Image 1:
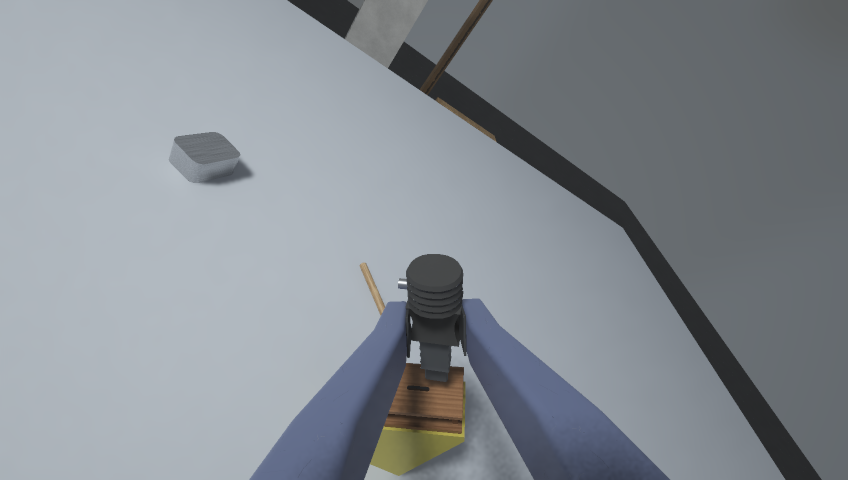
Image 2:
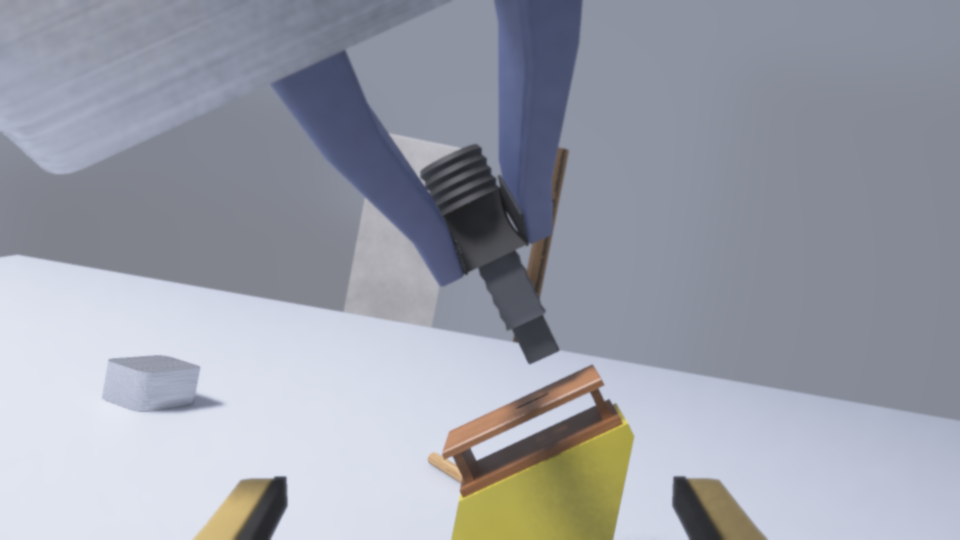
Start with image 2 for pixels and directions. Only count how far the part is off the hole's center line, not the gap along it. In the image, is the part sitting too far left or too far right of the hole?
Right
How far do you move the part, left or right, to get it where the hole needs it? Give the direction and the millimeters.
9.3 mm left
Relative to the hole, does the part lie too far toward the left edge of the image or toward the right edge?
It lies too far toward the right edge.
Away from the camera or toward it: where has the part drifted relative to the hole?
Toward it
